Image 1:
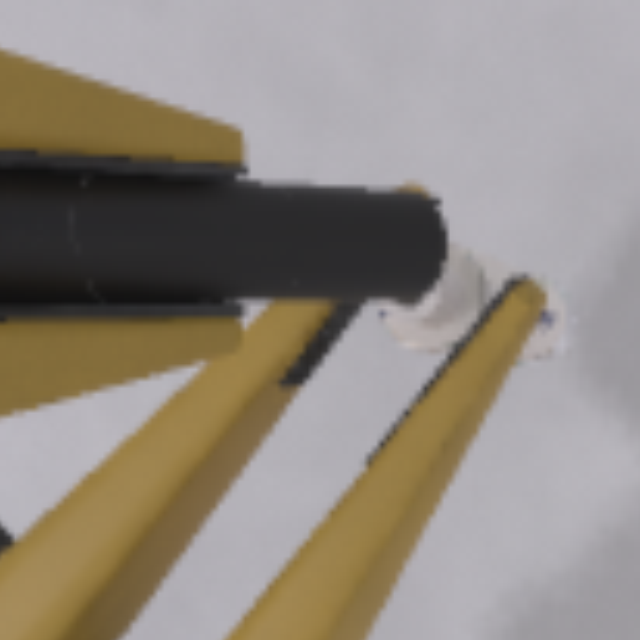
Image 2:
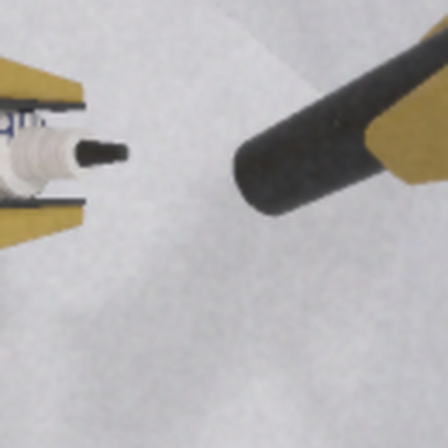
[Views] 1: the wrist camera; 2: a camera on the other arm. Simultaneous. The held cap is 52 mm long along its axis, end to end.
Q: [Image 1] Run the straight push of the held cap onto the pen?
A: Not yet. Tilt the held cap's back end 10° toward the top of the picture and 27° nearer to the camera, pivoting on its leading end. Move the held cap 0.48 cm toward the bottom of the picture and 0.60 cm further from the camera. Then push it straight on.
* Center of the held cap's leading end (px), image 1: (408, 245)
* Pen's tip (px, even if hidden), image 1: (391, 286)
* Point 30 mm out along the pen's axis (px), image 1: (308, 266)
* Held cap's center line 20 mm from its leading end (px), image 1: (262, 242)
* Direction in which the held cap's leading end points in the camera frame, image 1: [0.75, 0.01, 0.66]
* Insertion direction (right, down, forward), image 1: [0.35, 0.08, 0.93]
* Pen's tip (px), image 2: (124, 152)
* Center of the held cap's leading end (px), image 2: (264, 177)
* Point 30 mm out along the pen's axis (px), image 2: (321, 150)
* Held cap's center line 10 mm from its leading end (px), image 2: (314, 152)
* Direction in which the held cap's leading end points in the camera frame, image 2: [-0.48, 0.33, 0.82]
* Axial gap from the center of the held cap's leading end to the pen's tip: 1.89 cm
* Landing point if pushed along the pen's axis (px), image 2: (151, 176)
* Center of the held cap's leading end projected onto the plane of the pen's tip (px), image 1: (451, 260)
